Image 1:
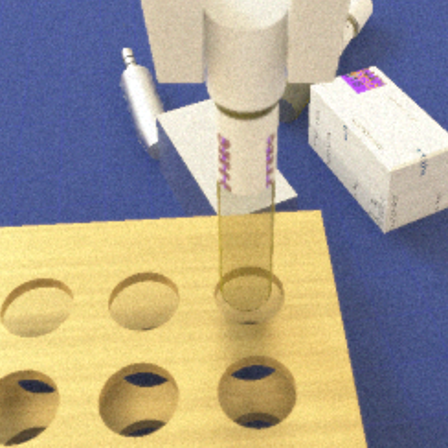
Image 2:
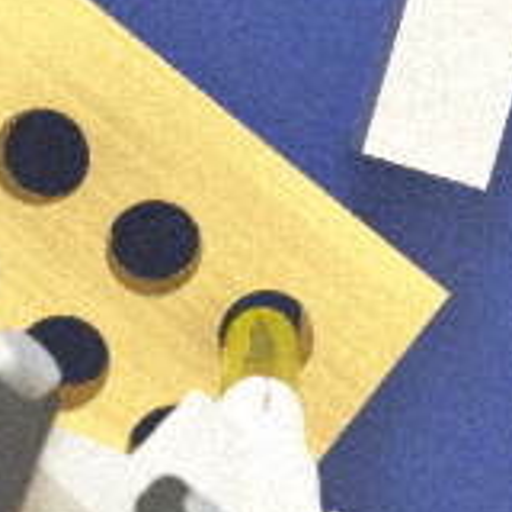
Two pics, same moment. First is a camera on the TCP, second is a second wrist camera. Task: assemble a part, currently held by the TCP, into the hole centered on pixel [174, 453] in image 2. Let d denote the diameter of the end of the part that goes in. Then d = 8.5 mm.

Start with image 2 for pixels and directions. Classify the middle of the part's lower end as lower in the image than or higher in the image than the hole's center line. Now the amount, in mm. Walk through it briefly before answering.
Tip at [261, 340], hole at [174, 453]
Gap along the axis ≈ 1.5 mm
Pushed straight in, it lands at [260, 338]
Its miss has a component of 112.9 px up in the image
Scale that way ≈ 8.37 px/mm
Offset = 112.9 / 8.37 = 13.5 mm
Answer: 13.5 mm higher

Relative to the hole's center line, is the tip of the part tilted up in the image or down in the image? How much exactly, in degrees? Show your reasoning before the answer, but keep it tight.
Tip at [261, 340]
50 mm back along its center line: [259, 501]
If it were straight, that would be at [301, 447]
The difference has a component of 53.5 px down in the image
At about 11.91 px/mm, that's 53.5 / 11.91 = 4.5 mm
Its back end leans asin(4.5 / 50) = 5° that way, so its tip points up in the image
Answer: 5 deg up

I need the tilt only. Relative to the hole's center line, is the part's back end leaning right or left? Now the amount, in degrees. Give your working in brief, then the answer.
Tip at [261, 340]
50 mm back along its center line: [259, 501]
If it were straight, that would be at [301, 447]
The difference has a component of 41.4 px left
At about 11.79 px/mm, that's 41.4 / 11.79 = 3.5 mm
Its back end leans asin(3.5 / 50) = 4° that way, so its tip points right
Answer: 4 deg left

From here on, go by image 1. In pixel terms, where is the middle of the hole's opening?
[257, 390]

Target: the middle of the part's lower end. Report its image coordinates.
[246, 290]

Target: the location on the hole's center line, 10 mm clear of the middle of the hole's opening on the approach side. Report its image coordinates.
[257, 346]

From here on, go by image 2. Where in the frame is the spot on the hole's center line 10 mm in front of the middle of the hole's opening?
[175, 476]

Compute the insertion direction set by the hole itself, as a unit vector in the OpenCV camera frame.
[-0.13, 0.01, 0.99]

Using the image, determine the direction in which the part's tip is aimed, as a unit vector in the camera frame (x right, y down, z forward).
[-0.06, -0.08, 0.99]

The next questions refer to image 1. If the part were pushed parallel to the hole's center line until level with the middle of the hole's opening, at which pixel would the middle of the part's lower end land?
[246, 296]
